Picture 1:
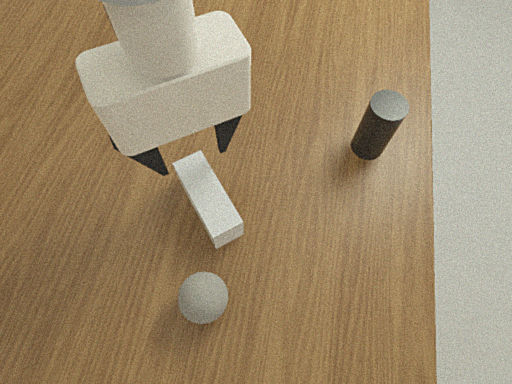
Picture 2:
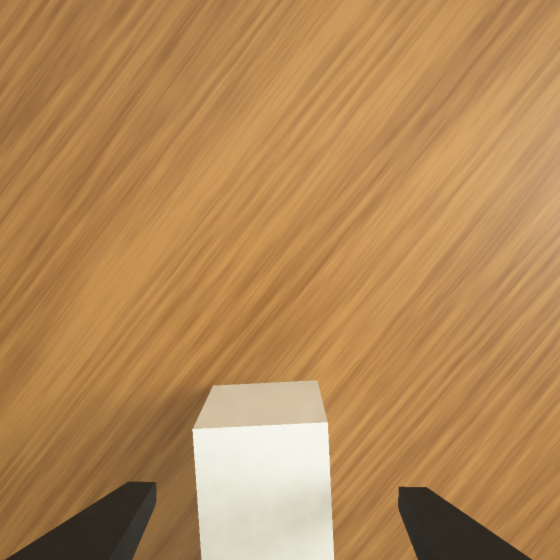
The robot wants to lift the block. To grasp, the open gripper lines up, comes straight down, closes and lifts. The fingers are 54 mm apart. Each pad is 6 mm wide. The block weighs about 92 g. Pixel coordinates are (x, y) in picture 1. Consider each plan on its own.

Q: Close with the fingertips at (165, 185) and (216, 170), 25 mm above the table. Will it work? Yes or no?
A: Yes

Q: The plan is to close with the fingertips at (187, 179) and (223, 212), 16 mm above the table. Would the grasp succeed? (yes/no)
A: no

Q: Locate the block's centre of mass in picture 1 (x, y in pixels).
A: (208, 199)

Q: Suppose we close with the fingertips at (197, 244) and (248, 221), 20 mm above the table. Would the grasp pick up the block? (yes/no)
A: yes

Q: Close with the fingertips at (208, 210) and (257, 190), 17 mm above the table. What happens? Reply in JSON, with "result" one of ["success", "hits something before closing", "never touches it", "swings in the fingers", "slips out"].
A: {"result": "hits something before closing"}

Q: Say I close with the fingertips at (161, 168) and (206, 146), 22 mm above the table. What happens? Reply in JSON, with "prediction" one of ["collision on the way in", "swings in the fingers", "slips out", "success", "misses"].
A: {"prediction": "misses"}

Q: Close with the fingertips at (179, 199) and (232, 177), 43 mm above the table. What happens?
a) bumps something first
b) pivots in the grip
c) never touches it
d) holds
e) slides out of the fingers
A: c
